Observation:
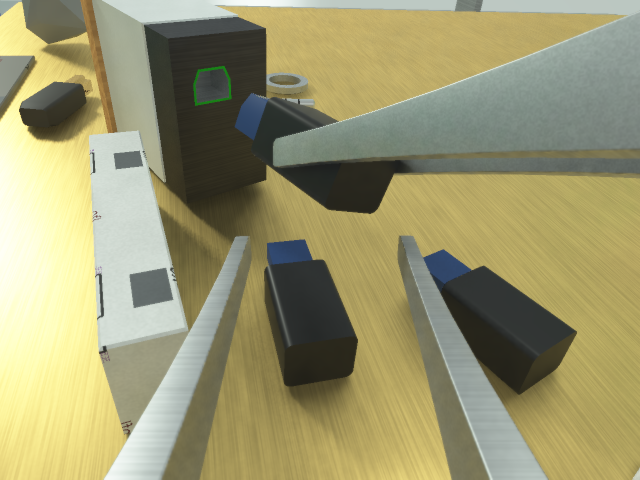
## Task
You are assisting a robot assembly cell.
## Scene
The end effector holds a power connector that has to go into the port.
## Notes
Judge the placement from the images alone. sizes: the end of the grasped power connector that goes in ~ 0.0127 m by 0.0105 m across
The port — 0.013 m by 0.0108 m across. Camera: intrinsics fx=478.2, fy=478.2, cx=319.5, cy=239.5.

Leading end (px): (257, 113)
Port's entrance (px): (212, 85)
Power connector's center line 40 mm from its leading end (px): (345, 169)
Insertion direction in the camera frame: [-0.61, -0.50, 0.62]
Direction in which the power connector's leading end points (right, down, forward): [-0.61, -0.50, 0.62]
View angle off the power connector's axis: 37°
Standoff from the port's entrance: 4.19 cm
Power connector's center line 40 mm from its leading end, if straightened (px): (345, 169)
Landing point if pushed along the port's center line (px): (193, 73)
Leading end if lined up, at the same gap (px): (276, 125)
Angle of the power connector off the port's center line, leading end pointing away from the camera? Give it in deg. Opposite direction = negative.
0
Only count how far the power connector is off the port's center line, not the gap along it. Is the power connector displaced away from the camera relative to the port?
No
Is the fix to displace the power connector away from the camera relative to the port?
Yes
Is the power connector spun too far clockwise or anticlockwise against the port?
clockwise
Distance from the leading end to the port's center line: 0.85 cm
